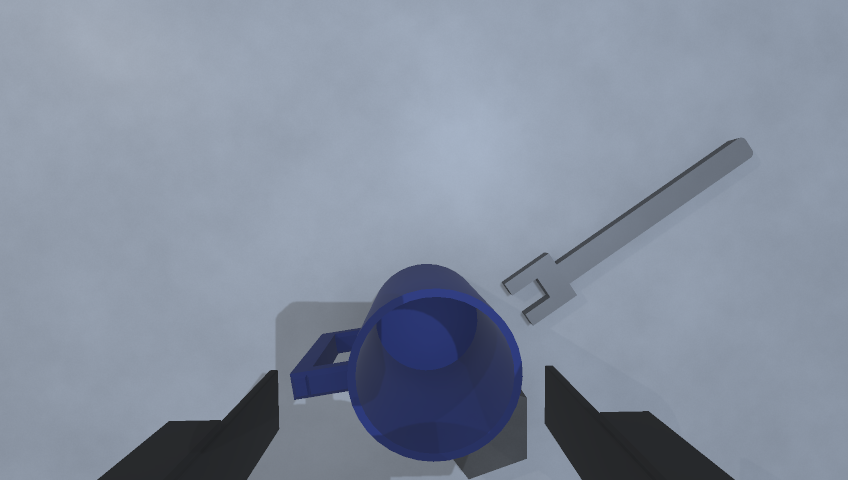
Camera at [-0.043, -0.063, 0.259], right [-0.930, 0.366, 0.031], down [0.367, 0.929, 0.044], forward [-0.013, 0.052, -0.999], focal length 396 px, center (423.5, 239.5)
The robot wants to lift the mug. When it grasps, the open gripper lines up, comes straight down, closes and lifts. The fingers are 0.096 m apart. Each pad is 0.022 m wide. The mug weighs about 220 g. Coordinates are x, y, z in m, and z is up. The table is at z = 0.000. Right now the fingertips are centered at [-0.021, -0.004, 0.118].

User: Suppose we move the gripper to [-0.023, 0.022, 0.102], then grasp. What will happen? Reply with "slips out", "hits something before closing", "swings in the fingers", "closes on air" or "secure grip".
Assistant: closes on air

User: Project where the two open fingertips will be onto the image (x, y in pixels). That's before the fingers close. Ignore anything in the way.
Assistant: [323, 437] and [558, 432]

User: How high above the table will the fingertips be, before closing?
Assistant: 0.102 m
